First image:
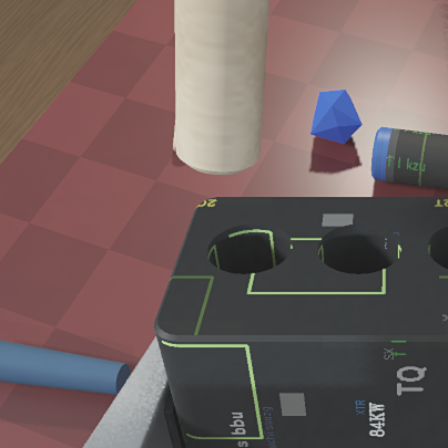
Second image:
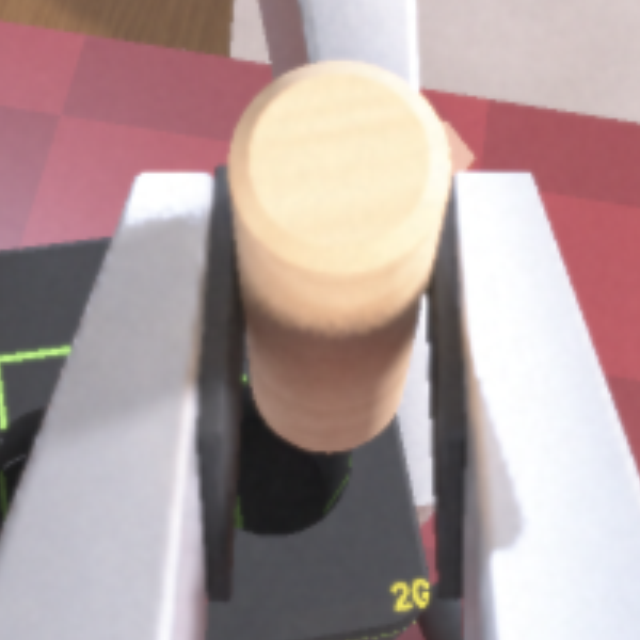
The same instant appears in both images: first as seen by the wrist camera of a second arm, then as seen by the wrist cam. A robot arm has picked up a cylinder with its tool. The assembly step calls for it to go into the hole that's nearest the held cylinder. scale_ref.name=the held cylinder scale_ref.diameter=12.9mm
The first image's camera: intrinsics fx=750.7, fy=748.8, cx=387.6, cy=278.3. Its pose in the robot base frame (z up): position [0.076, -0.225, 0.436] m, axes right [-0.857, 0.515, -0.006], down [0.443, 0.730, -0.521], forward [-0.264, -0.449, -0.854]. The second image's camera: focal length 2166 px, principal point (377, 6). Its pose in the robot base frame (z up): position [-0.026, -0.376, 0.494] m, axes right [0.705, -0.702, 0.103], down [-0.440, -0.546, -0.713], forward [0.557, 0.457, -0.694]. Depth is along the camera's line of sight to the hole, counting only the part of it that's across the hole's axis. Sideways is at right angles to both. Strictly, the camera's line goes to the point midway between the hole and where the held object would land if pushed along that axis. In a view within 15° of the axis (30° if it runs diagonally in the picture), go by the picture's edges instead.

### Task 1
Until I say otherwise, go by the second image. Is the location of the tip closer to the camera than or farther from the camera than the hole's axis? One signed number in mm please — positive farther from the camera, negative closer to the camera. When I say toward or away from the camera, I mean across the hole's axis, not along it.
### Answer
3

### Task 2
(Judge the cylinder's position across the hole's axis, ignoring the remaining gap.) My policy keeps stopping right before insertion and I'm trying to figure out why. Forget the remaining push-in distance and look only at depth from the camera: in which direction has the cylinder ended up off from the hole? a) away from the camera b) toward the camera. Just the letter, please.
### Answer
a

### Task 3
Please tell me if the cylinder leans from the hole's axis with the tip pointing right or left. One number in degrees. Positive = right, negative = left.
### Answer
5

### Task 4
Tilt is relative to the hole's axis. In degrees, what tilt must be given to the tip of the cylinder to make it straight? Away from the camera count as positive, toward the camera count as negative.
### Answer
-8°

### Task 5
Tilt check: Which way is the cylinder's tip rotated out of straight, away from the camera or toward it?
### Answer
The tip is rotated 8° away from the camera.
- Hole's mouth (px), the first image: (249, 247)
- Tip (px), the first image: (218, 159)
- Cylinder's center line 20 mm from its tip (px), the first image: (221, 34)
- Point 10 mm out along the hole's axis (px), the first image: (242, 200)
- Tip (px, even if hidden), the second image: (328, 377)
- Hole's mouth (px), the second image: (272, 454)
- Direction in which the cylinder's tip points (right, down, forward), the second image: [-0.03, 0.36, 0.93]
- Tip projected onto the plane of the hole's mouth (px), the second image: (297, 435)
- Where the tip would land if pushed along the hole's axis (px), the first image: (233, 252)
